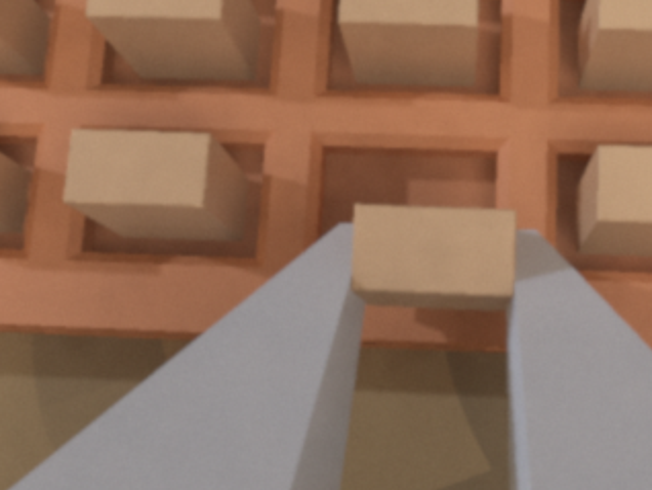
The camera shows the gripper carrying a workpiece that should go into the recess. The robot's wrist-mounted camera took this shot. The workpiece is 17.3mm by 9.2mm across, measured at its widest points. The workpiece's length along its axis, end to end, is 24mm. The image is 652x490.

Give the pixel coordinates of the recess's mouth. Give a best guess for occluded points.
(406, 202)

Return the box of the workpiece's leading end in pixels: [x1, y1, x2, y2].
[369, 234, 506, 311]

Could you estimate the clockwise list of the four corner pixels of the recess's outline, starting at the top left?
(321, 142), (498, 147), (495, 265), (313, 259)

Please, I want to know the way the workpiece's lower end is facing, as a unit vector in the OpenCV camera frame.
[0.05, 0.17, 0.98]

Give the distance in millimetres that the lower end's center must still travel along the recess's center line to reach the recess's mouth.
Hard to tell when looking along the axis: probably 0 to 8 mm. A look from the side would help.

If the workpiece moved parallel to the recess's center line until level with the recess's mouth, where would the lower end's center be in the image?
(438, 276)

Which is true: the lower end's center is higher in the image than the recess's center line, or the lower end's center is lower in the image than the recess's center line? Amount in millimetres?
Lower, 10 mm

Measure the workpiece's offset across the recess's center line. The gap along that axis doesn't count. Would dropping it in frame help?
No

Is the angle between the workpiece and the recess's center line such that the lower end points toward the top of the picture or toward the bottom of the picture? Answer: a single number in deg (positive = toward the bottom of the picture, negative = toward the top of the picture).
-3

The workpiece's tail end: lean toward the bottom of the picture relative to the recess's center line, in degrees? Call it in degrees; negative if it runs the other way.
+3

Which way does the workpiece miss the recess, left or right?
right

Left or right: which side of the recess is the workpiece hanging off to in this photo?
right

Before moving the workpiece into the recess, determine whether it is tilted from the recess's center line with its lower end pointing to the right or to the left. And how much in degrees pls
0 degrees
